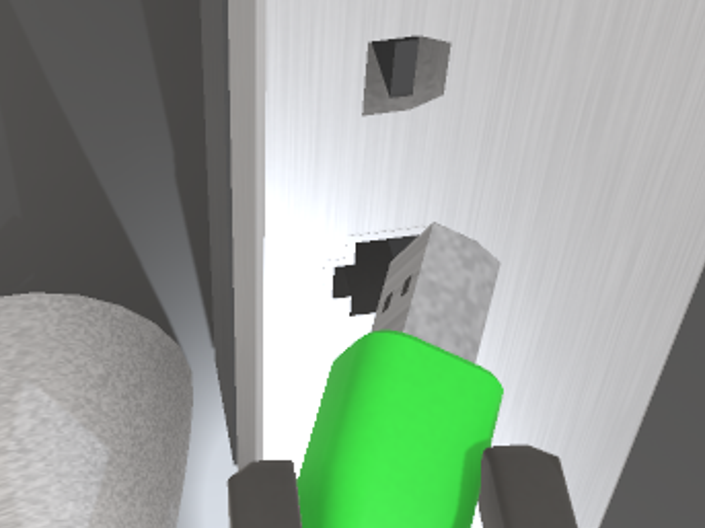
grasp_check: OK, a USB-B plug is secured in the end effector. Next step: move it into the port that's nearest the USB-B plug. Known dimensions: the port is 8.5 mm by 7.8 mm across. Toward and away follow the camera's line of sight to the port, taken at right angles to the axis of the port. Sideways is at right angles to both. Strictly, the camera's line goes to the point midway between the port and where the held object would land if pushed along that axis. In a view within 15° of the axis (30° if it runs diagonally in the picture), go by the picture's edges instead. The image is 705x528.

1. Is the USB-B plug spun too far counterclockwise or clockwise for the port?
Clockwise

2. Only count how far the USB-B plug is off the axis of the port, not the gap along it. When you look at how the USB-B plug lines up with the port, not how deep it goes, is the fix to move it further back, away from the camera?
No

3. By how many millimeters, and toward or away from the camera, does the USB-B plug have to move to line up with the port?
4.5 mm toward the camera.

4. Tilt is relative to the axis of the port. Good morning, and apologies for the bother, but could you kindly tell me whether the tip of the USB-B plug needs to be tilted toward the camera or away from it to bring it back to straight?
Away

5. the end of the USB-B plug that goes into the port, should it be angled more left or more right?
left

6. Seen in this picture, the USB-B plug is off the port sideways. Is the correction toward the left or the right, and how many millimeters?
Toward the right, 1.7 mm

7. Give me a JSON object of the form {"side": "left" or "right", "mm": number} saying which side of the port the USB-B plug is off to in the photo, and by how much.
{"side": "left", "mm": 1.7}

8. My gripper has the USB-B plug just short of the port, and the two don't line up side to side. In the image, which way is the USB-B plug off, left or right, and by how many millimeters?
Left, 1.7 mm
